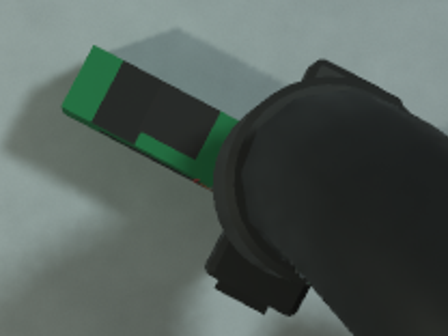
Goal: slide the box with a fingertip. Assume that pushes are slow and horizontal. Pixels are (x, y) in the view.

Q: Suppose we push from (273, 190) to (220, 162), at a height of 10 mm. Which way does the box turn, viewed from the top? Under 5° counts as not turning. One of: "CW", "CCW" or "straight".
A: straight
